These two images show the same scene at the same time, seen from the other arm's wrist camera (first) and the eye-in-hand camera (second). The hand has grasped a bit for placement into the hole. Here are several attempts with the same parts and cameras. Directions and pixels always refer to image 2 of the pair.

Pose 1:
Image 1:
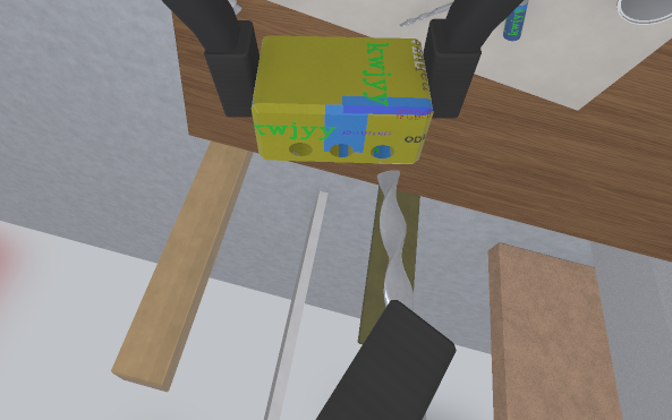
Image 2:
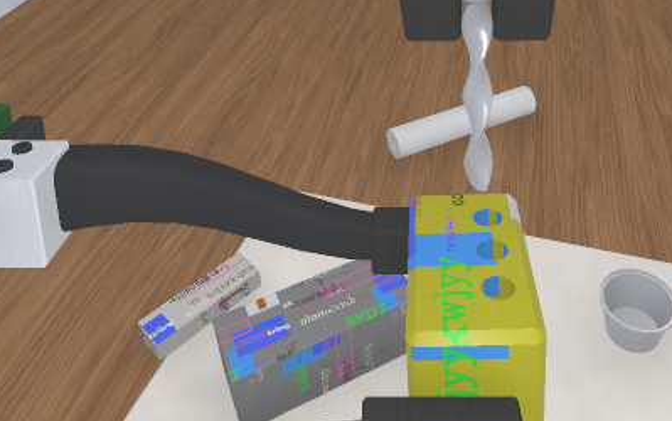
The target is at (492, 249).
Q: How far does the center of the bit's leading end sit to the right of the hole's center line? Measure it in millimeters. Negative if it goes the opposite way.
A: -3
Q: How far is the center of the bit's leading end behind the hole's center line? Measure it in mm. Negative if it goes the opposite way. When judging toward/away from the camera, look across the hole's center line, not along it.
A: 10
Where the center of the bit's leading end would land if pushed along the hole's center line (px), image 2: (478, 215)
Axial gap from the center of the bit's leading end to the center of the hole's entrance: 7 mm

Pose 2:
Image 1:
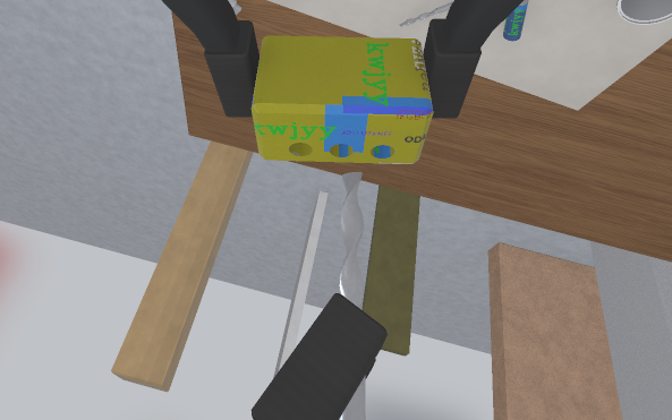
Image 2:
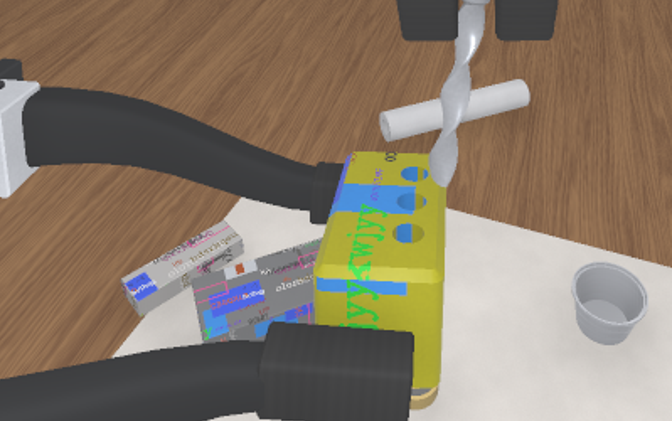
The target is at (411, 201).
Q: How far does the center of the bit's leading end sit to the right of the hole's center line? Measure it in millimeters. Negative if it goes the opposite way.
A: 5
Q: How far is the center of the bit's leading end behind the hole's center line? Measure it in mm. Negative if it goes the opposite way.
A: 3
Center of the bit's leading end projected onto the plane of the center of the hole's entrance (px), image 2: (438, 194)
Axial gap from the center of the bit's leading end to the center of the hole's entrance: 3 mm

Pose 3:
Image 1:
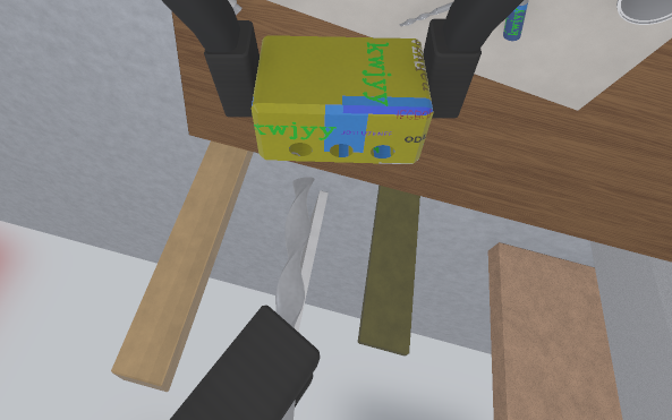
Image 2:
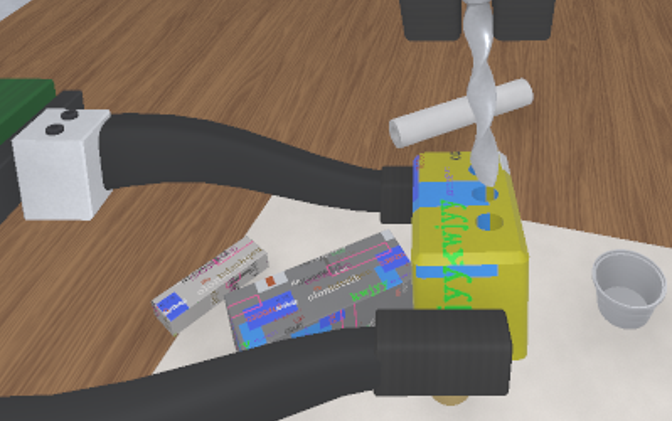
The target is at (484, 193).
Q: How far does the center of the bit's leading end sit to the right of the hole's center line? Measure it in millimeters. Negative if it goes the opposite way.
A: 0
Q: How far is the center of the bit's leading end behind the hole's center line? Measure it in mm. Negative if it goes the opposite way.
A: -8
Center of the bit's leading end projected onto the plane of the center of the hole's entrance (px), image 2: (485, 218)
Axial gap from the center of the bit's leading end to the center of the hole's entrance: 9 mm

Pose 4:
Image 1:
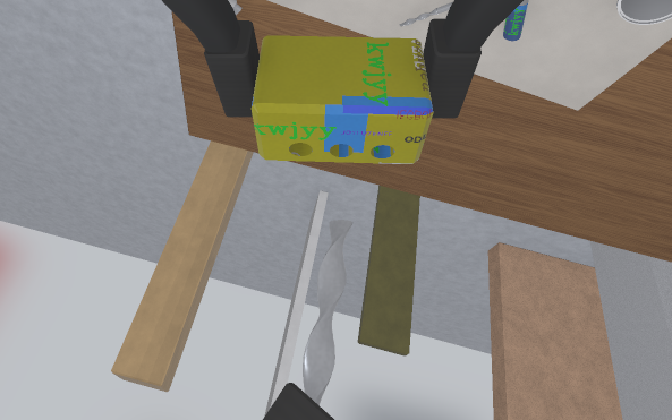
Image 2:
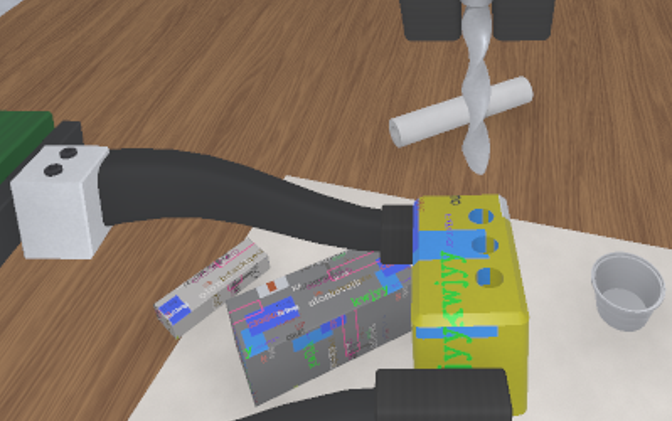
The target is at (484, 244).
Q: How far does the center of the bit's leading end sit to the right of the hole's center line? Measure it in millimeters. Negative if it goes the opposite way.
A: -2
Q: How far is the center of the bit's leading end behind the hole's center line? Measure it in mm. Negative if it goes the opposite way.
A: 0
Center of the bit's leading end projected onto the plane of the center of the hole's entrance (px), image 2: (476, 245)
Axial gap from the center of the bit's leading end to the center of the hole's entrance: 19 mm
